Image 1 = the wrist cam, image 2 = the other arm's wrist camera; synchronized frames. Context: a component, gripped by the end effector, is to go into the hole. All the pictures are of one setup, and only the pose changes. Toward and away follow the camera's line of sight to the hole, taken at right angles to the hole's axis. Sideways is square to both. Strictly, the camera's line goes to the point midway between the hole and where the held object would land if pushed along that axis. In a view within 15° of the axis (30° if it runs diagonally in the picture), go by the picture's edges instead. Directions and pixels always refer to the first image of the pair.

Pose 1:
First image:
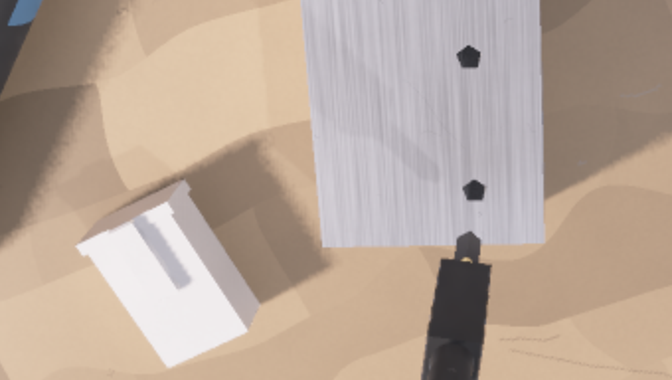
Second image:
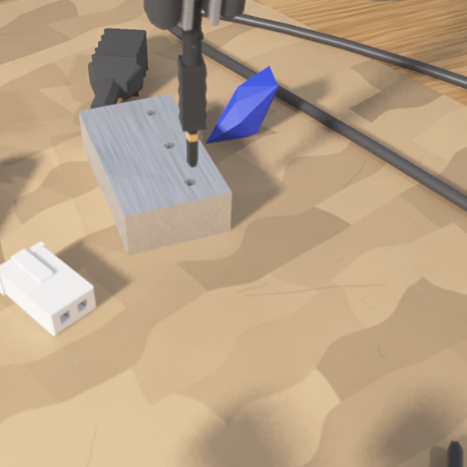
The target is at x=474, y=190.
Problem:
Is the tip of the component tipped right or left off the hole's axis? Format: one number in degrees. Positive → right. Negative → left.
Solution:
0

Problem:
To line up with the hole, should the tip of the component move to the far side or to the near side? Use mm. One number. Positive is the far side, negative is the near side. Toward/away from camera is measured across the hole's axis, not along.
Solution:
-3.4
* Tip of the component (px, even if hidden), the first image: x=469, y=238
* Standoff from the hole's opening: 8.7 mm

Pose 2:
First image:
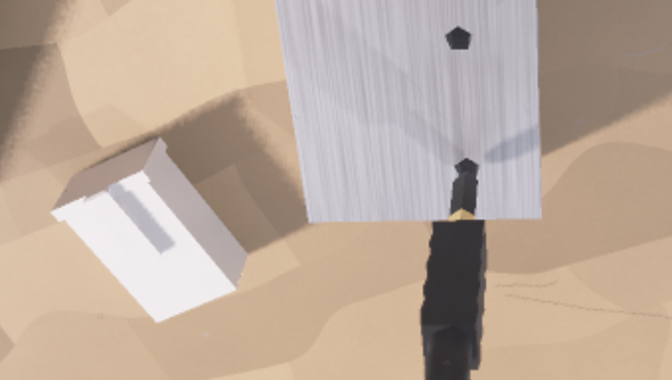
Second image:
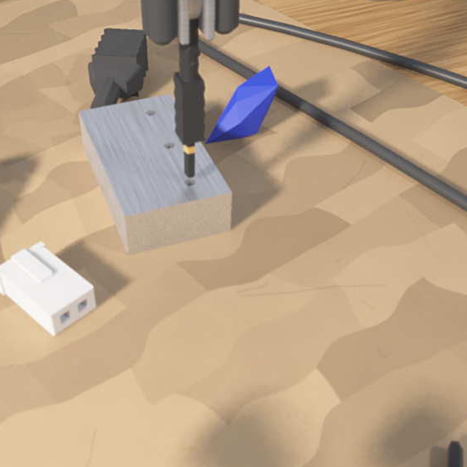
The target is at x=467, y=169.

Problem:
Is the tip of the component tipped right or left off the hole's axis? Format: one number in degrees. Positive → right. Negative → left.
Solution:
0

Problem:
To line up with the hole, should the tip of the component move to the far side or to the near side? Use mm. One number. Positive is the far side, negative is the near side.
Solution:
0.0
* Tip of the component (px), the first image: x=466, y=178
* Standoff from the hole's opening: 2.3 mm

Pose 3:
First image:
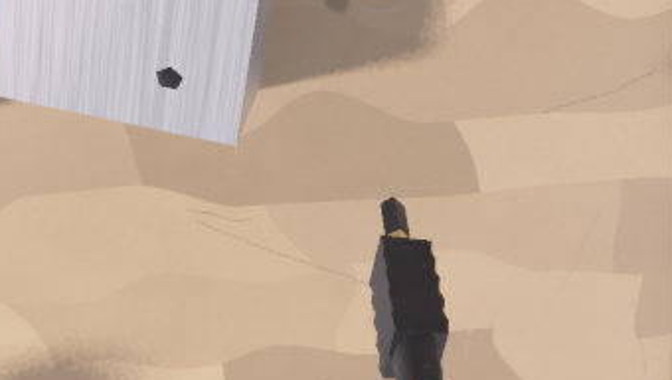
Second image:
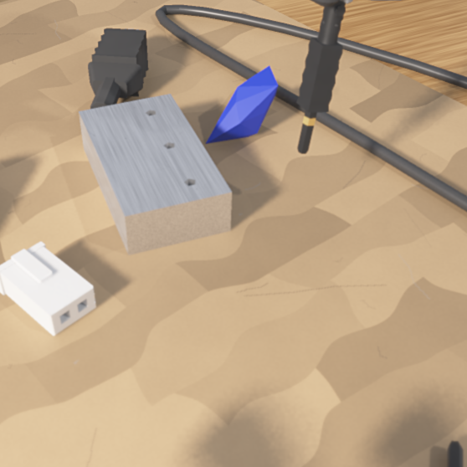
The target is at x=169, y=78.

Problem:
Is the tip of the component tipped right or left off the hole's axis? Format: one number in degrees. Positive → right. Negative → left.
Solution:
-9

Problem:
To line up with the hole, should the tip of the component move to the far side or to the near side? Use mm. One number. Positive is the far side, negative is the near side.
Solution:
-3.1
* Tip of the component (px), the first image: x=391, y=204
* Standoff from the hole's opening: 7.8 mm

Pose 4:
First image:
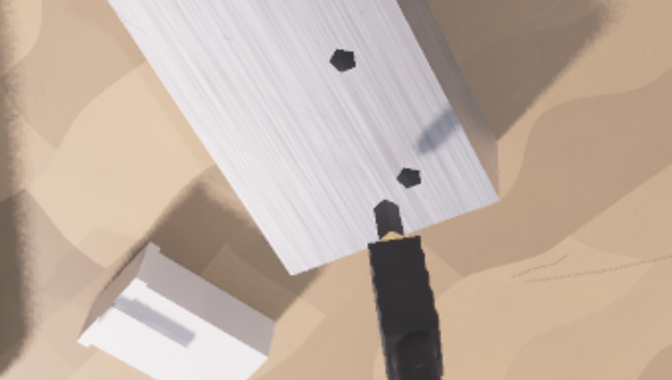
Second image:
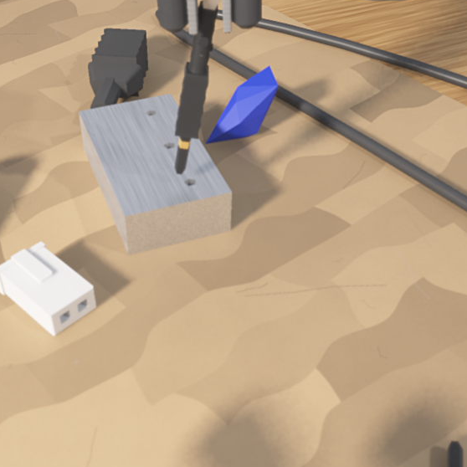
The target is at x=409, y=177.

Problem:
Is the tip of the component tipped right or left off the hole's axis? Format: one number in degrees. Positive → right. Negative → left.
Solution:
-9

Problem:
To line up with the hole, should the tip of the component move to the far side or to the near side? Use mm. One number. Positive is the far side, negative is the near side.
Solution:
-1.8
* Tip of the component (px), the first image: x=385, y=205
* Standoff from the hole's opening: 4.6 mm

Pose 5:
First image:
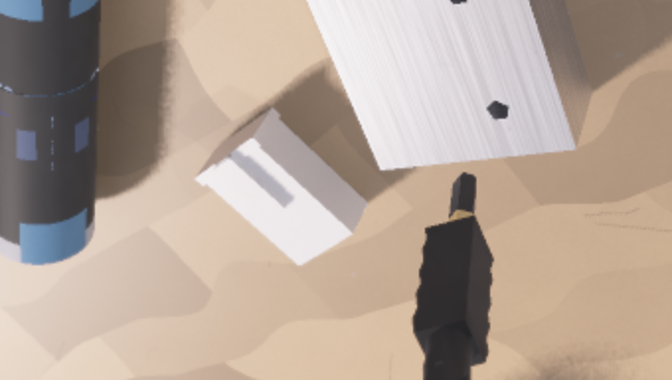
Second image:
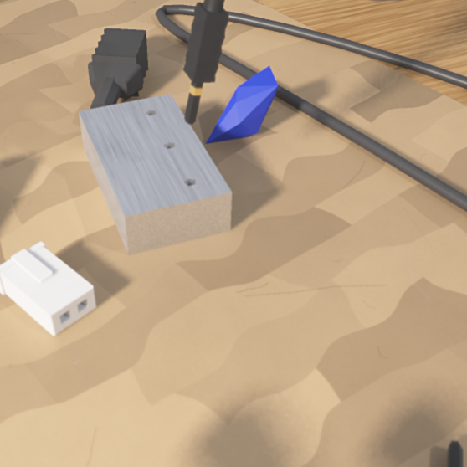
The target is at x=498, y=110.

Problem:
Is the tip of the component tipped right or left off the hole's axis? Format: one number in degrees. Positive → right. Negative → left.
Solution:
-9

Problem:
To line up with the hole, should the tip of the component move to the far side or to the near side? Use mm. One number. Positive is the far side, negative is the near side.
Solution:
+2.3
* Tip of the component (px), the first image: x=466, y=178
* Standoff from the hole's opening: 19.5 mm
